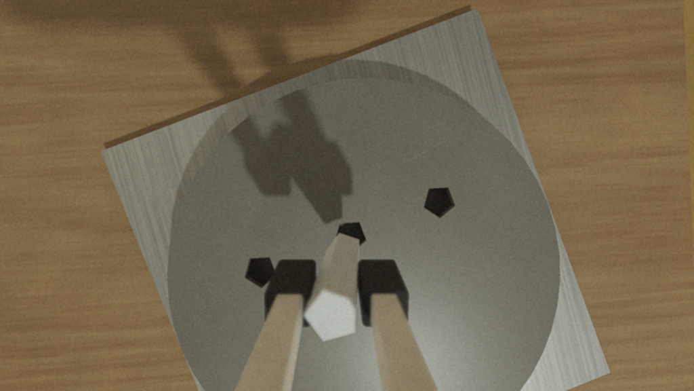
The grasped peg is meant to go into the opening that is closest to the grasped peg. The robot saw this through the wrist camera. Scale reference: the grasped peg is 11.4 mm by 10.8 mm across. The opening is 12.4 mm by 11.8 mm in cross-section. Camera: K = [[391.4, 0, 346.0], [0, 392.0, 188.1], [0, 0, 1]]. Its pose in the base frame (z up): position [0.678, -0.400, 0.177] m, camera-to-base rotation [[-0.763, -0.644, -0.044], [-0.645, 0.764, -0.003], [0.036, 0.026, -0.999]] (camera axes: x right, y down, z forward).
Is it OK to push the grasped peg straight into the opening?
Not yet. Tilt the grasped peg's back end 4.9° right and 5.5° up in the image, pivoting on its tip. Turn it 21.4° counterclockwise, as seen from its back end. Shift the grasped peg 2.8 mm right and 1.4 mm up in the image. Then guide it straight in.

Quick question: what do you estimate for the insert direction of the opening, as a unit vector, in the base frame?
[0.00, 0.00, -1.00]

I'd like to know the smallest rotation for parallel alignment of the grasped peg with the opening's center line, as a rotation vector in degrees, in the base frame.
[7, 0, 0]

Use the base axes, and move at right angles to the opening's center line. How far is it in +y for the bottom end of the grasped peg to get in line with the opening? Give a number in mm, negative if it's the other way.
-2.9
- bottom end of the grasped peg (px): (344, 249)
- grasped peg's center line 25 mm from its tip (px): (339, 275)
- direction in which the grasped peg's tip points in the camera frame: [0.05, -0.12, 0.99]

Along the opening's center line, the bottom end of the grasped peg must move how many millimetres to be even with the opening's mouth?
Can't tell exactly from nearly end-on: about 15 to 31 mm. A side view would settle it.
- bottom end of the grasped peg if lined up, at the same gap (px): (353, 245)
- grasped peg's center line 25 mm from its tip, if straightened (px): (347, 266)
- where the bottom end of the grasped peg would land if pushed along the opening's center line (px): (343, 239)
